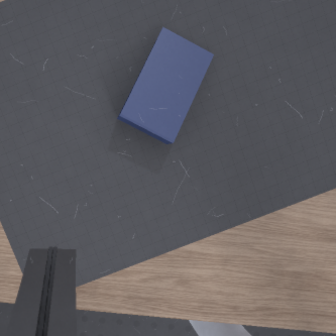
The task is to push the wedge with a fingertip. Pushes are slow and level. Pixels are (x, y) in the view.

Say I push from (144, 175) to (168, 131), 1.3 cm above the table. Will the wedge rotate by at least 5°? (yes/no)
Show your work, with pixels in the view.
In the view, it goes mostly up.
The center of mass is at (160, 97).
The push's line passes right of the center of mass.
Pushing up, right of the center of mass, turns it counterclockwise.
Answer: yes
